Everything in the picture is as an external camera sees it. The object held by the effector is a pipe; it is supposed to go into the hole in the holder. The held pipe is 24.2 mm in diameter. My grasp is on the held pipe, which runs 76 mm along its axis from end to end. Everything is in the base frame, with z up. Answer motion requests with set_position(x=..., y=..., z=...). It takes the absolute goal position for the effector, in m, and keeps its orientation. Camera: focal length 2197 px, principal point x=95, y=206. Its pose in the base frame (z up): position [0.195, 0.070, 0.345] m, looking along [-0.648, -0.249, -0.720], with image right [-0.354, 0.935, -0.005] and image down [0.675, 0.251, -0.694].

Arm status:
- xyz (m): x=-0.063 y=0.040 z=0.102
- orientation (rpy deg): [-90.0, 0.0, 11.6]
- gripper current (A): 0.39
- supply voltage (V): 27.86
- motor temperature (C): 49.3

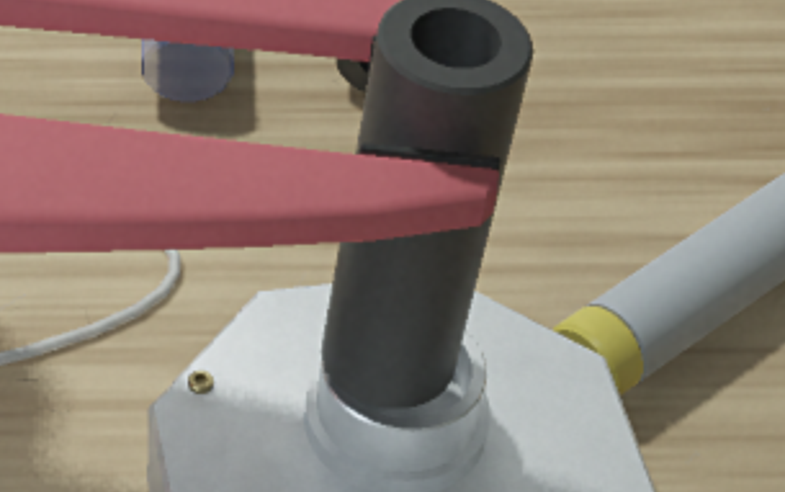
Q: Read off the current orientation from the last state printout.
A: [-90.0, 0.0, 11.6]
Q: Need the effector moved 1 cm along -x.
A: set_position(x=-0.073, y=0.040, z=0.102)
